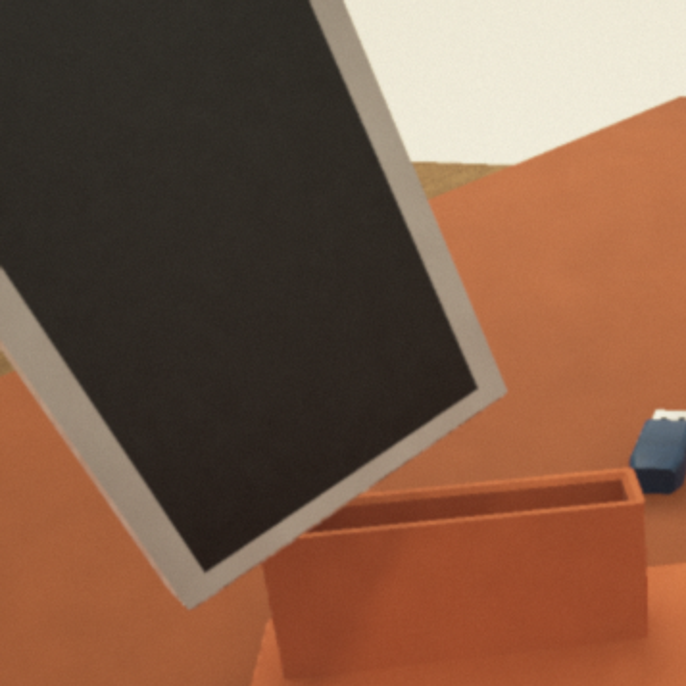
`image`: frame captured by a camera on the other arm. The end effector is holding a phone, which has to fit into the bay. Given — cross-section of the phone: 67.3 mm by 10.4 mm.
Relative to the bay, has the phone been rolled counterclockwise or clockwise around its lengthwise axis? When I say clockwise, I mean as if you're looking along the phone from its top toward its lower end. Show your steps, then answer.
Across its lower end, its midline runs from (186, 599) to (490, 392)
Matched to the bay, that would run from (176, 549) to (520, 427)
So it's rolled about 31° counterclockwise
Answer: counterclockwise
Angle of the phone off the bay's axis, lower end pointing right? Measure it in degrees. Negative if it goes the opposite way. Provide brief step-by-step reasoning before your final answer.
Lower end at (348, 489)
50 mm back along its center line: (212, 238)
If it were straight, that would be at (305, 208)
The difference has a component of 94.3 px left
At about 6.63 px/mm, that's 94.3 / 6.63 = 14.2 mm
Its top leans asin(14.2 / 50) = 16° that way, so its lower end points right
Answer: 16
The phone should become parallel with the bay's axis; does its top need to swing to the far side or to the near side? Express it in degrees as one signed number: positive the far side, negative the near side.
6
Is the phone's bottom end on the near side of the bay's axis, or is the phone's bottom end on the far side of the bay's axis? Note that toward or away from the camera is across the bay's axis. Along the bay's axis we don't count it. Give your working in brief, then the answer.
Lower end at (348, 489), bay at (454, 502)
Gap along the axis ≈ 12.0 mm
Pushed straight in, it lands at (357, 547)
Its miss has a component of 31.2 px to the near side
Scale that way ≈ 2.41 px/mm
Offset = 31.2 / 2.41 = 12.9 mm
Answer: near side
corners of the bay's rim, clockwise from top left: (280, 507), (621, 474), (629, 498), (272, 534)
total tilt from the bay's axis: 18°
